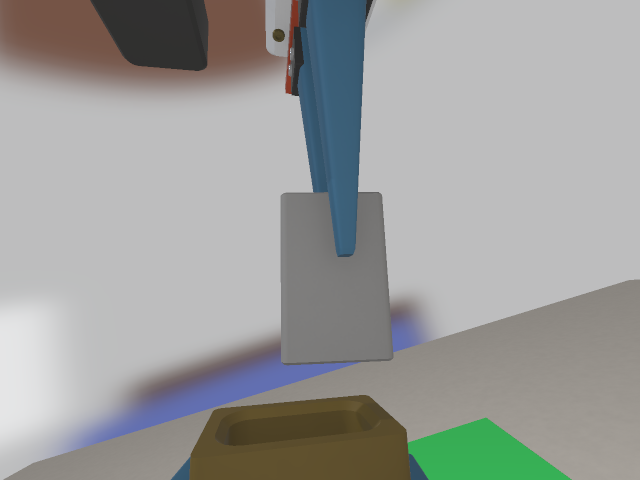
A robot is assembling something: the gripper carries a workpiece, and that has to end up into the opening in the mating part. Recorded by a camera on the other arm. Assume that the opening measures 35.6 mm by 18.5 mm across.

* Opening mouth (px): (299, 419)
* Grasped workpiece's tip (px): (336, 358)
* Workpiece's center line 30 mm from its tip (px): (332, 249)
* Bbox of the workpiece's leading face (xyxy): [283, 352, 392, 365]
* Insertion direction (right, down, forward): [0.04, 0.98, -0.21]
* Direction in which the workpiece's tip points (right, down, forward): [0.03, 0.98, -0.18]
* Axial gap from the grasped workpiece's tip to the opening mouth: 13.8 mm
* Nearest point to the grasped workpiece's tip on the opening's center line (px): (298, 361)
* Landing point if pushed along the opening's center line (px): (338, 414)

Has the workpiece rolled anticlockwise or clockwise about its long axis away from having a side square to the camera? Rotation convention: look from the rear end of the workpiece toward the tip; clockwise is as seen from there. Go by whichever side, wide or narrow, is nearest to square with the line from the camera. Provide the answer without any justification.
Anticlockwise

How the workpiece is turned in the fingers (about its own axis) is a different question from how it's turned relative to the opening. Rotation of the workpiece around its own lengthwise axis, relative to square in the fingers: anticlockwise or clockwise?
Clockwise

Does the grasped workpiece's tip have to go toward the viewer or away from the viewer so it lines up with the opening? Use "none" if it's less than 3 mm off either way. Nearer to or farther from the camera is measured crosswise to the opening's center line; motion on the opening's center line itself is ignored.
none

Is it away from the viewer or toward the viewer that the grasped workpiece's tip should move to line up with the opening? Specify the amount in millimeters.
Toward, 2.2 mm

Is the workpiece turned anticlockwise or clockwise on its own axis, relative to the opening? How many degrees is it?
Clockwise, 7°

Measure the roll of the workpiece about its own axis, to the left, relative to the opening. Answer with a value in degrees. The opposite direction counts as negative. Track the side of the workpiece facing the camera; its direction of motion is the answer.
+7
